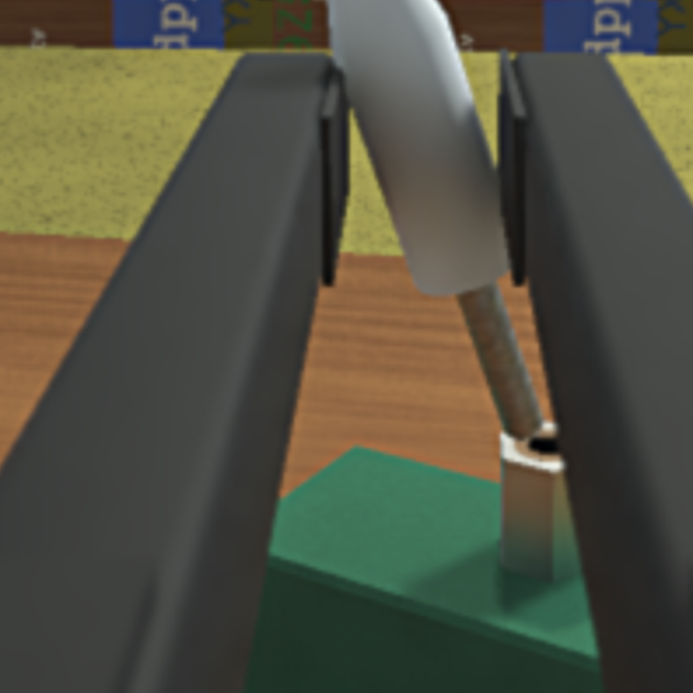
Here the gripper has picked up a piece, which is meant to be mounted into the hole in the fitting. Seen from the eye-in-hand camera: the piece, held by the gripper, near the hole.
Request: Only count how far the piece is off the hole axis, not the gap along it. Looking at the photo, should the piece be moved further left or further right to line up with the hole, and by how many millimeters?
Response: Further right, 2 mm
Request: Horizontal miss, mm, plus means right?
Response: -2 mm
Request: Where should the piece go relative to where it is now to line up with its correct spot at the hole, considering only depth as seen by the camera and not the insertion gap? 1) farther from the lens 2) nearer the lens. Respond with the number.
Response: 1
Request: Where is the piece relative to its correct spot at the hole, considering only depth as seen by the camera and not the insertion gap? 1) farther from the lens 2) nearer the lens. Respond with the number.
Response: 2
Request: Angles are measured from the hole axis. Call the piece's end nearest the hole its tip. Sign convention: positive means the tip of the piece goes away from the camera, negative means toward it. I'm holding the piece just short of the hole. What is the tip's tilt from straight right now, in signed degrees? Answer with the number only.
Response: 8
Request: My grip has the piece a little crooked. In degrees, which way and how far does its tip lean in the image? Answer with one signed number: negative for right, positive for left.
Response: -18°
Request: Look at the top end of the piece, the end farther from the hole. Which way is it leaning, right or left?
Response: Left
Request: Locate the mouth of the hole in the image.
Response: (549, 445)
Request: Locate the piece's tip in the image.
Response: (526, 431)
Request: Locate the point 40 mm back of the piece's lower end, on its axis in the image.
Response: (391, 44)
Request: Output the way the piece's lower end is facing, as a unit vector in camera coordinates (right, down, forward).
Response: [0.31, 0.91, 0.28]
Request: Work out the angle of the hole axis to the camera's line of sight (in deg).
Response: 64°
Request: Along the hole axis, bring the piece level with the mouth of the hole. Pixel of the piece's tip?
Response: (525, 470)
